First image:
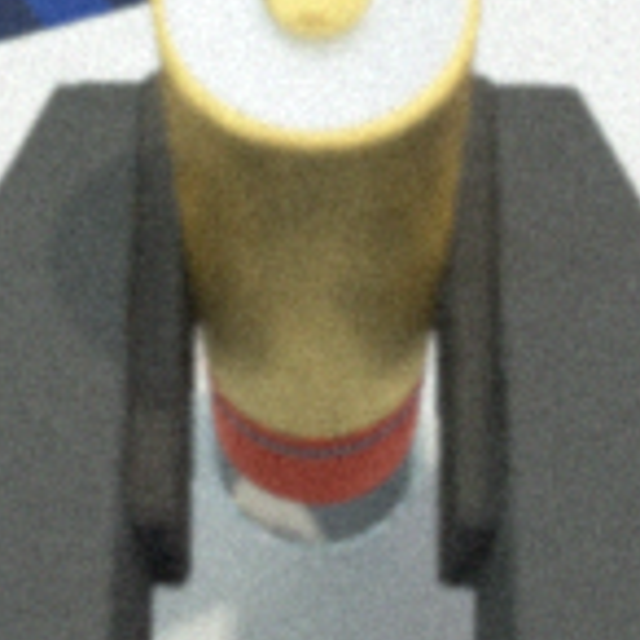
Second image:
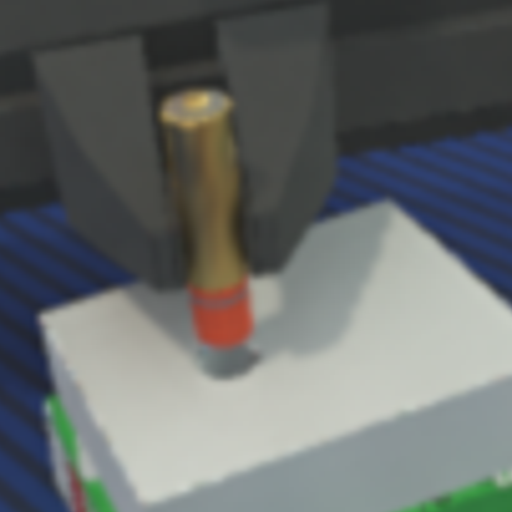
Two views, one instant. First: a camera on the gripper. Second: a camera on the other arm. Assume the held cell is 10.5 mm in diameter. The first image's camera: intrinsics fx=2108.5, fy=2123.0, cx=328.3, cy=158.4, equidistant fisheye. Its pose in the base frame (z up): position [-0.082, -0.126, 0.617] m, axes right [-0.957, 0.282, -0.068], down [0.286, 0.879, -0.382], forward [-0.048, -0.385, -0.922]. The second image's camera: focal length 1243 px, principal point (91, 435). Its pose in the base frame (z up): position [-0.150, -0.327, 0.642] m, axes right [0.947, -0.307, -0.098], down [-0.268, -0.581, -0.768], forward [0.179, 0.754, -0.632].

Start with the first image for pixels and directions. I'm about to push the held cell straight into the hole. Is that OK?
Yes. It's lined up and straight, so push it straight in.
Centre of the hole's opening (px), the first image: (316, 443)
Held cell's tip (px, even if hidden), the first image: (316, 406)
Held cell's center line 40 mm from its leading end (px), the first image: (316, 47)
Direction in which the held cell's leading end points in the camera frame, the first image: [-0.01, 0.40, 0.92]
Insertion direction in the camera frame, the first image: [0.00, 0.40, 0.92]
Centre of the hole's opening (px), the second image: (227, 359)
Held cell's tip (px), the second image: (224, 331)
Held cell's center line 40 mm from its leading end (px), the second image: (198, 128)
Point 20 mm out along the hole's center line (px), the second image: (216, 267)
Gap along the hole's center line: 6.4 mm
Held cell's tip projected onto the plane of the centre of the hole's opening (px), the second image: (227, 359)
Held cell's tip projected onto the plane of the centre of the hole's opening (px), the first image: (316, 441)

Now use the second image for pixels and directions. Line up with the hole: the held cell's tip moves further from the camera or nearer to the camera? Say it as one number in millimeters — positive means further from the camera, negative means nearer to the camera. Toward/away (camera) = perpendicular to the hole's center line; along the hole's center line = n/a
0.1
